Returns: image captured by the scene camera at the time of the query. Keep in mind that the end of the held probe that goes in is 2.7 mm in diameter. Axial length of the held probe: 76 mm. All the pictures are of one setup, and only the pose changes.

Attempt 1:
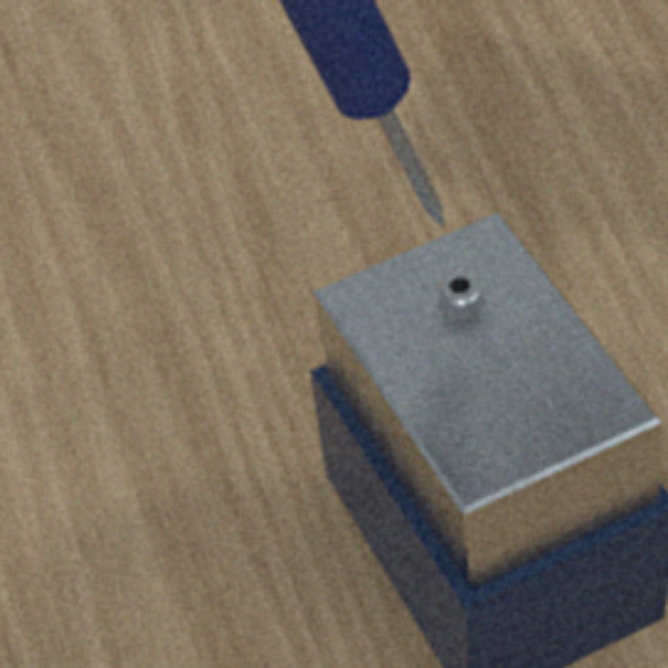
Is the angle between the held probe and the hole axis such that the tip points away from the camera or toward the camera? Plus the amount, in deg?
1.1 degrees away

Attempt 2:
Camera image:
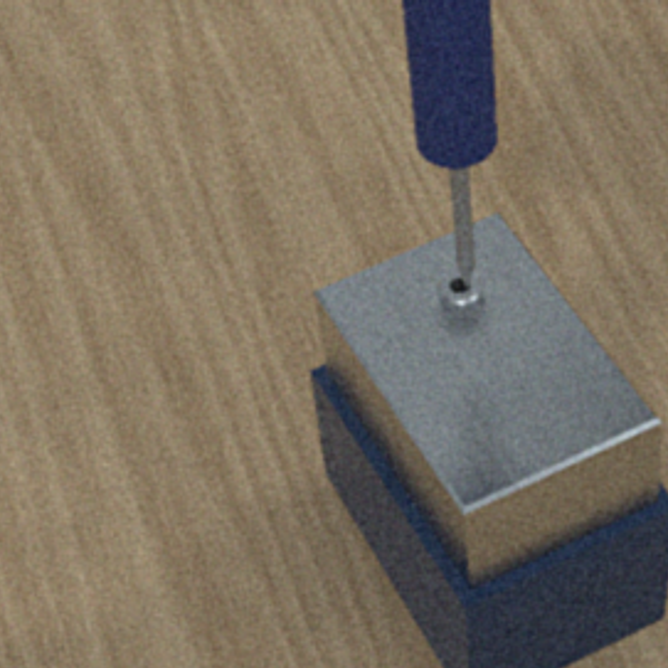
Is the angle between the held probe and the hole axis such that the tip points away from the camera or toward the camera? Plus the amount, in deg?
0.0 degrees

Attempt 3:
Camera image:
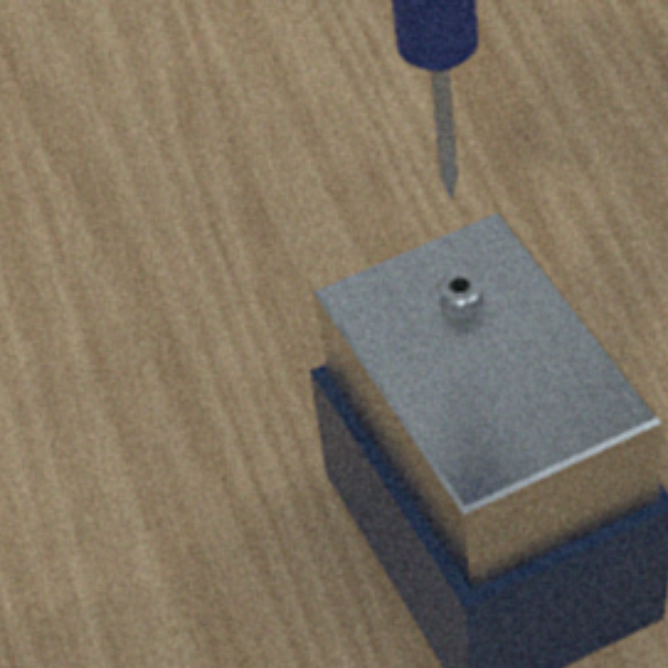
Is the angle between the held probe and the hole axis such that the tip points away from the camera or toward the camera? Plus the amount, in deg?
0.0 degrees

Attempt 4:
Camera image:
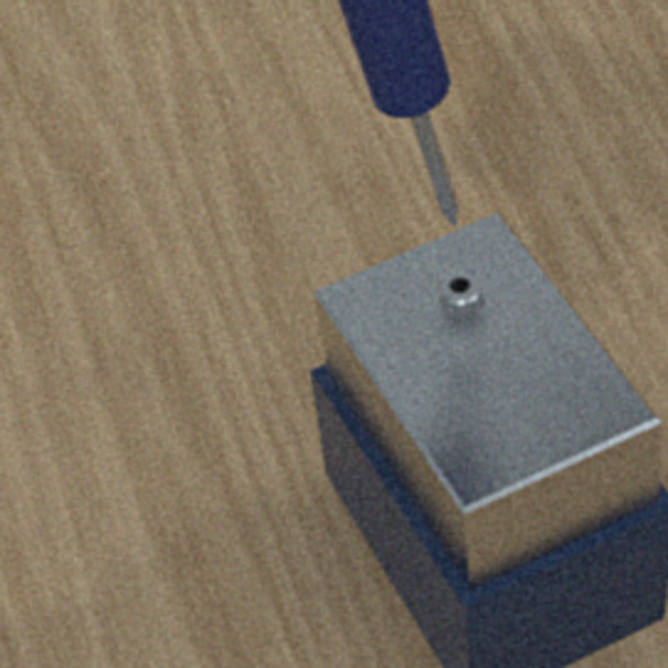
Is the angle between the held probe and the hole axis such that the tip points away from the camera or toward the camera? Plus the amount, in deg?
2.4 degrees away

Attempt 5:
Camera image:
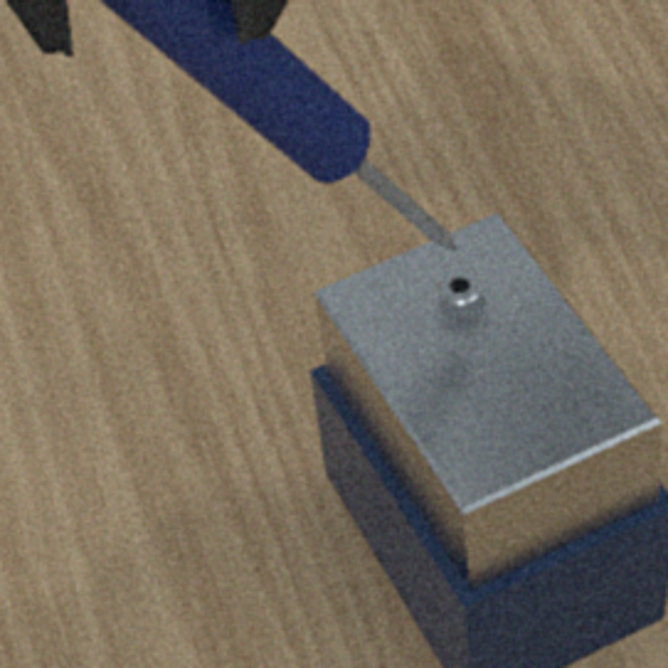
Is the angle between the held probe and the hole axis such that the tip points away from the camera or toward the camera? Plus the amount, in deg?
4.8 degrees away

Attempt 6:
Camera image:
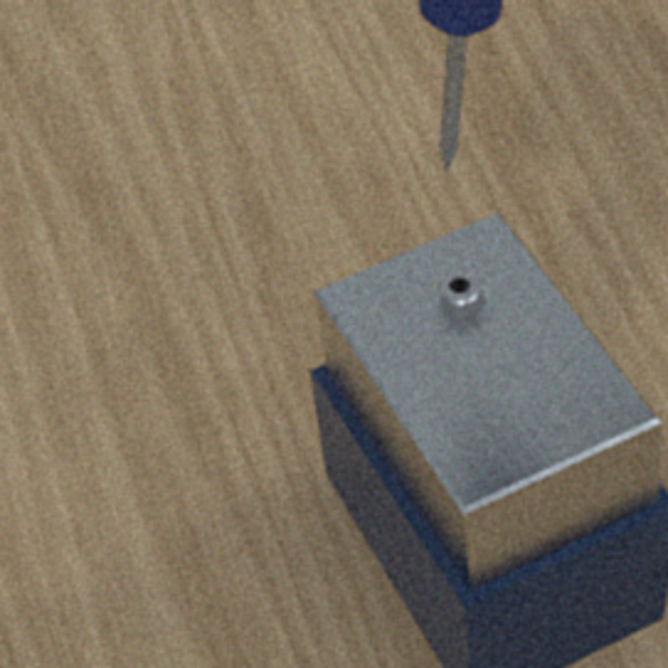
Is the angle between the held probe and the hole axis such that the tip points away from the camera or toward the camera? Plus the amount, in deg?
1.4 degrees toward

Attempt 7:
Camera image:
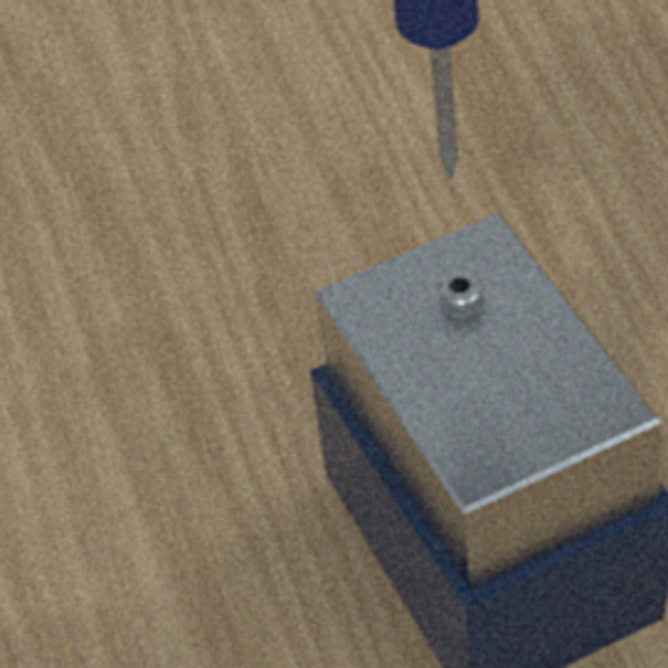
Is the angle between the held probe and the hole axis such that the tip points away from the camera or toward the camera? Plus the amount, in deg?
0.0 degrees

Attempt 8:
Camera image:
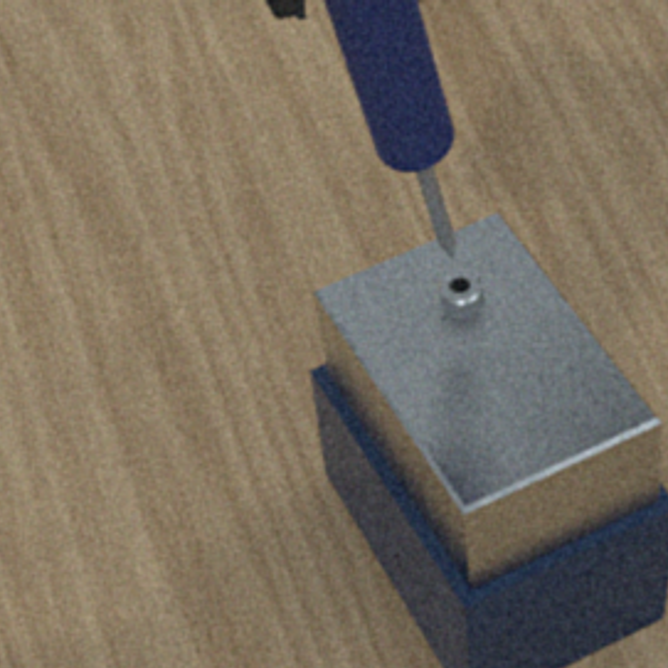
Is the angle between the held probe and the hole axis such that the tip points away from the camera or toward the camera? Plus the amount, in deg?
8.5 degrees away
